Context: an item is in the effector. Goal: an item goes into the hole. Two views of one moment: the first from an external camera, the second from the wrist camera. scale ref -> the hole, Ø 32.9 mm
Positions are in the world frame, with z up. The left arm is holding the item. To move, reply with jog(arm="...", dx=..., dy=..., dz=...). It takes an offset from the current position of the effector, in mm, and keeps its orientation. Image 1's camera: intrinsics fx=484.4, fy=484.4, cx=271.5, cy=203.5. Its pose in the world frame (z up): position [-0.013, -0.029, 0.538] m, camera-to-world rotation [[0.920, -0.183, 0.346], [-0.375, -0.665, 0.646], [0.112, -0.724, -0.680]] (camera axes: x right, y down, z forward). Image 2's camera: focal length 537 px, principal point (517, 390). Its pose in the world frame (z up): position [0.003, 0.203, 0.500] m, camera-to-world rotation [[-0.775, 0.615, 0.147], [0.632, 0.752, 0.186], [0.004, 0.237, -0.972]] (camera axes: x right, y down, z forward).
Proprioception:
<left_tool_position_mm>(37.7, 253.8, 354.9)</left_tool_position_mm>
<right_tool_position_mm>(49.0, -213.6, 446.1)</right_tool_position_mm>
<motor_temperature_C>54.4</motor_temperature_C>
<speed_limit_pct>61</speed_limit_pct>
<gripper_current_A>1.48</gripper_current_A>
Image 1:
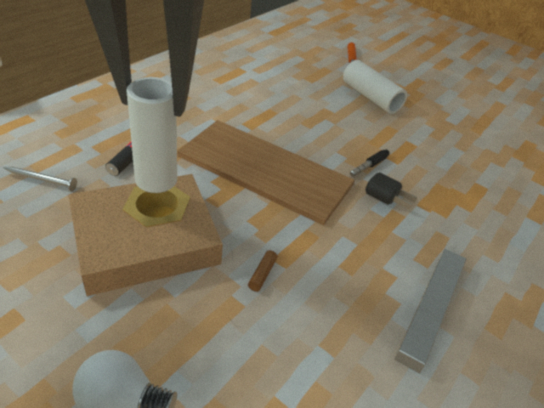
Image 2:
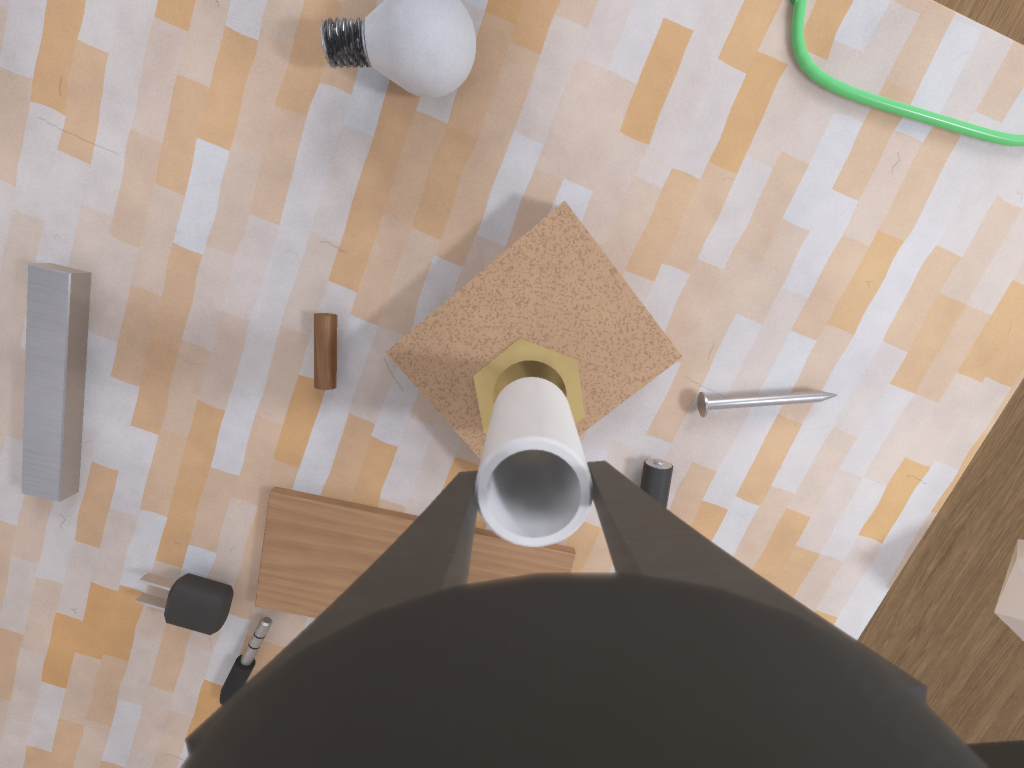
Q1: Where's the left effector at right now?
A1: (37.7, 253.8, 354.9)

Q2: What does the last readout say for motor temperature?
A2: 54.4 C

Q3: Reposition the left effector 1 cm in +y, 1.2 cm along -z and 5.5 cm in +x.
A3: jog(arm="left", dx=55.0, dy=10.0, dz=-12.0)

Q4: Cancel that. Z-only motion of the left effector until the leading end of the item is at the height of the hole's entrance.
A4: jog(arm="left", dx=0.0, dy=0.0, dz=-24.1)
